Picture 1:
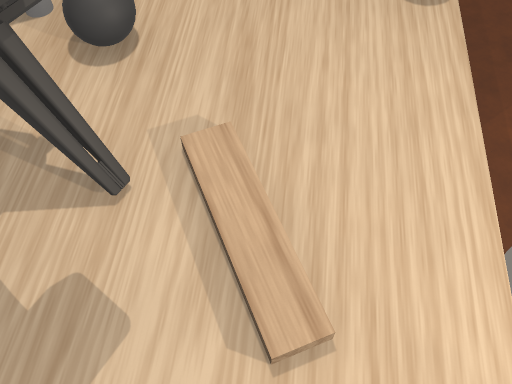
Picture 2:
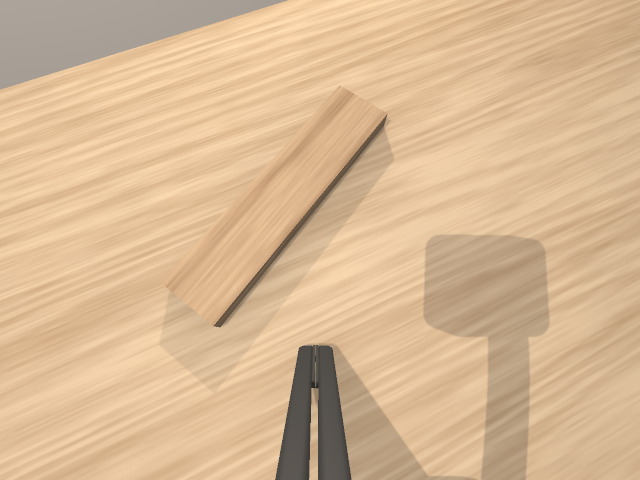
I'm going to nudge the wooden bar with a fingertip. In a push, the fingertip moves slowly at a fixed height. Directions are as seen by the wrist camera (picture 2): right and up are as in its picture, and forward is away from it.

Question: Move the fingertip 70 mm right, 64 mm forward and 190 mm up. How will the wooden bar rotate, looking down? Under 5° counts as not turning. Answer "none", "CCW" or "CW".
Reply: none
